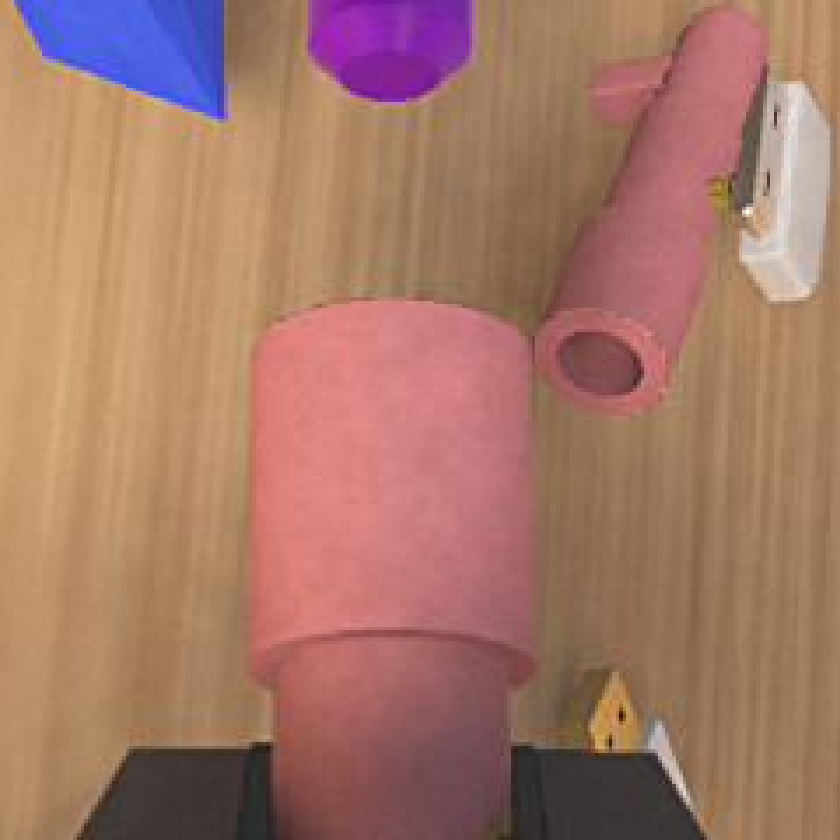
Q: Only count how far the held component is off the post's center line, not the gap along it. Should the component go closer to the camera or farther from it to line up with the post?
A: Closer
